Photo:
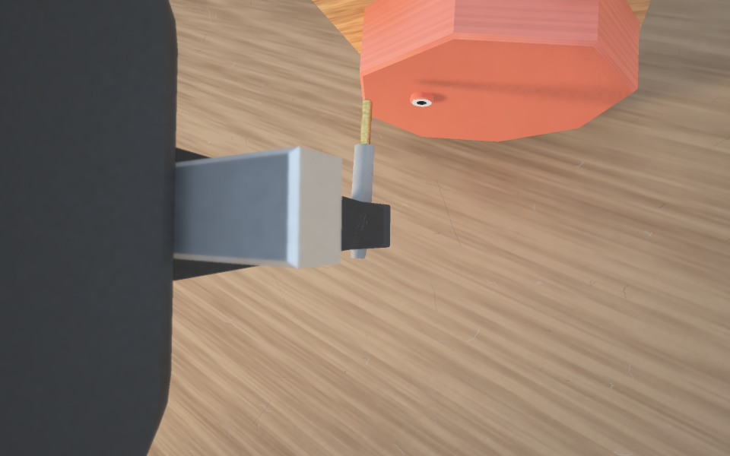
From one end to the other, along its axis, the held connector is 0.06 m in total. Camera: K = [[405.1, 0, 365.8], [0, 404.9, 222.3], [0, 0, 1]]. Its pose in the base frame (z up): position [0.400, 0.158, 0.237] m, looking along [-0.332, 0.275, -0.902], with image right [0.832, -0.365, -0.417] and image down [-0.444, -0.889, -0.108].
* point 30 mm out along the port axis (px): [416, 173]

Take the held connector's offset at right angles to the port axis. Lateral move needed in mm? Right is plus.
21.5 mm

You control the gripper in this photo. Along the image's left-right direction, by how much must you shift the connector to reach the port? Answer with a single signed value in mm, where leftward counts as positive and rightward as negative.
-21.5 mm
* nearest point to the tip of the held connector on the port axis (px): [420, 117]

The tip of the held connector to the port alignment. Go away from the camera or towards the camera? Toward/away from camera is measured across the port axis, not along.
away

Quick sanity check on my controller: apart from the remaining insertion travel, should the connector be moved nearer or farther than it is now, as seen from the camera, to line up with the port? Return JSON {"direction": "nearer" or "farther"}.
{"direction": "farther"}
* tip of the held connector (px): [367, 100]
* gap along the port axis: 6.5 mm

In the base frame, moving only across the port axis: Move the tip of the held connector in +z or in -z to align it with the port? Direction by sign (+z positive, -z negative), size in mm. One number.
-22.5
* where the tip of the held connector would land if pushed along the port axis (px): [368, 83]

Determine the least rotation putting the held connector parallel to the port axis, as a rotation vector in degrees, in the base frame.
[0, 0, -1]
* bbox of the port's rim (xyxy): [416, 100, 426, 104]

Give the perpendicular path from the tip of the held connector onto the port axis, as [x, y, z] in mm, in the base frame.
[12.3, -6.7, -22.5]
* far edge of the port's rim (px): [421, 104]
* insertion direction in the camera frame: [0.08, -0.99, 0.08]
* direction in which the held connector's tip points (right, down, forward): [0.06, -0.99, 0.09]

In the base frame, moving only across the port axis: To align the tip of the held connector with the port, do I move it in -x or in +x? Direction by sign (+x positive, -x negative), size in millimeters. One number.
12.3

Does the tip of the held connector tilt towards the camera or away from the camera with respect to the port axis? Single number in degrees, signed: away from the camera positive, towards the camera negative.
1

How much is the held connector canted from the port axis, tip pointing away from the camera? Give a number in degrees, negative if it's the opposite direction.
1
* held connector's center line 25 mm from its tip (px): [363, 164]
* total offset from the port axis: 26.5 mm
